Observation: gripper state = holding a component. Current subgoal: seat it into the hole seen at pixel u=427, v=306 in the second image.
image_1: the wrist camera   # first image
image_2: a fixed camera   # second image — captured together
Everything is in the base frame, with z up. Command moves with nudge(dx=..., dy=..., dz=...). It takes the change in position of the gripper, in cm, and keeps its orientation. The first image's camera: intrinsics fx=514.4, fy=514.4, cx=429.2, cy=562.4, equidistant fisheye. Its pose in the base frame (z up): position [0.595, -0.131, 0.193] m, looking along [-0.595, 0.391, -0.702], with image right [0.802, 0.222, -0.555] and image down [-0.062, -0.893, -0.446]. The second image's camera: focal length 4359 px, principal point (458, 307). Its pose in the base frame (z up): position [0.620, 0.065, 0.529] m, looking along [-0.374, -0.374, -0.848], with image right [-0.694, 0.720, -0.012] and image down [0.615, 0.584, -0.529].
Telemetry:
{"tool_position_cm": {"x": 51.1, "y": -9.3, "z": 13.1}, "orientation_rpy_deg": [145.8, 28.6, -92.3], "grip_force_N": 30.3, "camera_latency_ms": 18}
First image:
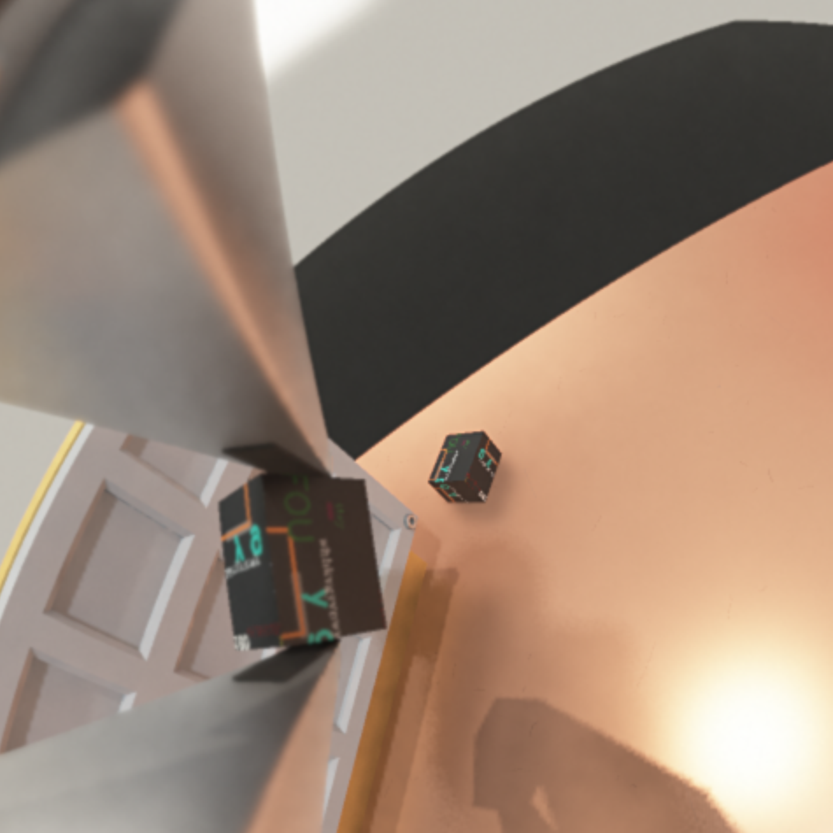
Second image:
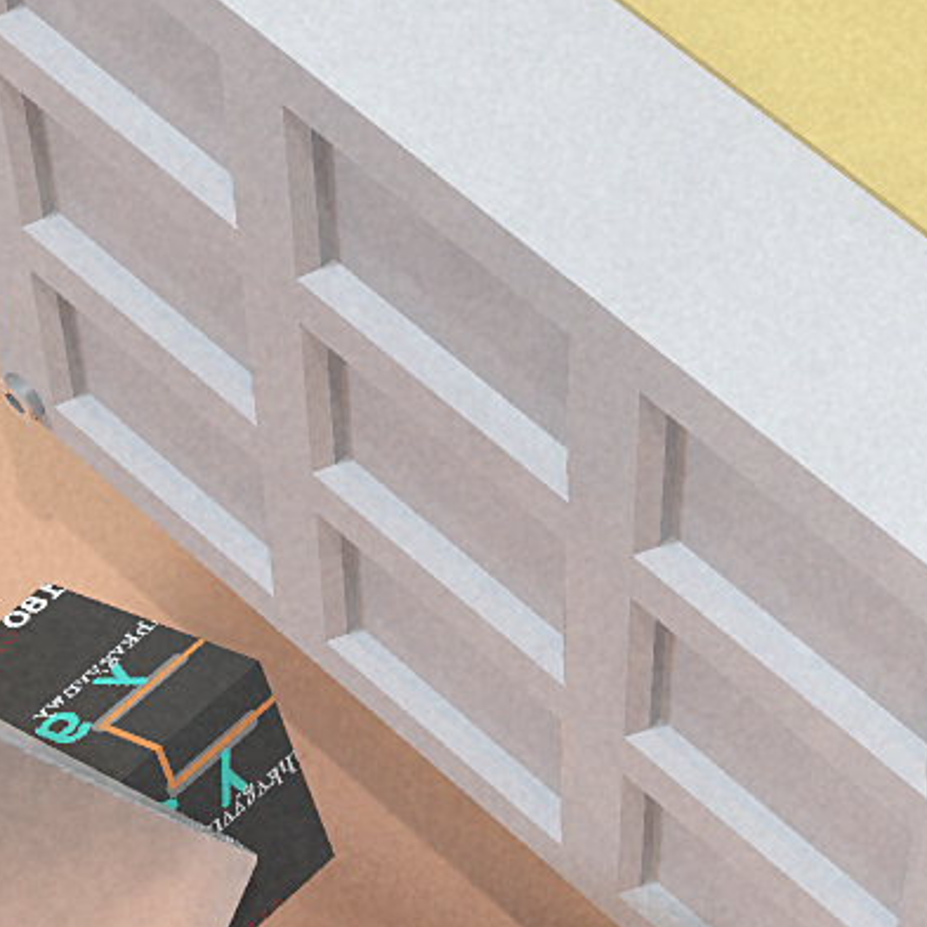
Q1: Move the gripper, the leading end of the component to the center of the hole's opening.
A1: nudge(dx=-4.3, dy=-0.7, dz=2.1)
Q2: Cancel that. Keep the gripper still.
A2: nudge(dx=0.0, dy=0.0, dz=0.0)
